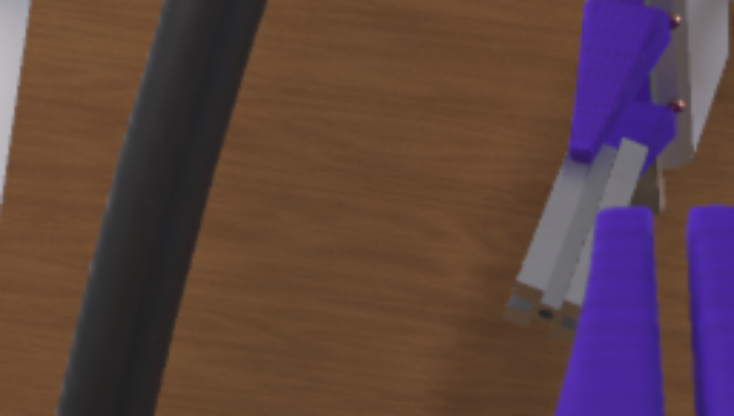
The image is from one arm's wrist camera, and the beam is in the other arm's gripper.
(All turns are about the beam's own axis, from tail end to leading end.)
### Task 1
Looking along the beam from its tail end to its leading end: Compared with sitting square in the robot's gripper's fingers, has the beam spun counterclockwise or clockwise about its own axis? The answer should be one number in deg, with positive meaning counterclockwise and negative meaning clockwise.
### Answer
20

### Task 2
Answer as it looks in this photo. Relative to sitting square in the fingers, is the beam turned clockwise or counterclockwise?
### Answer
clockwise

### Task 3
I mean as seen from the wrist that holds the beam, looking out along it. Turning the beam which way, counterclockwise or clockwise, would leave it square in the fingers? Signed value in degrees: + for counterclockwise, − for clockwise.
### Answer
-20

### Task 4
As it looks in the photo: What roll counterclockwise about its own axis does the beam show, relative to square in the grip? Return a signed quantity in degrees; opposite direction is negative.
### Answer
-20

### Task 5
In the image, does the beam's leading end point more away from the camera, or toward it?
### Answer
toward
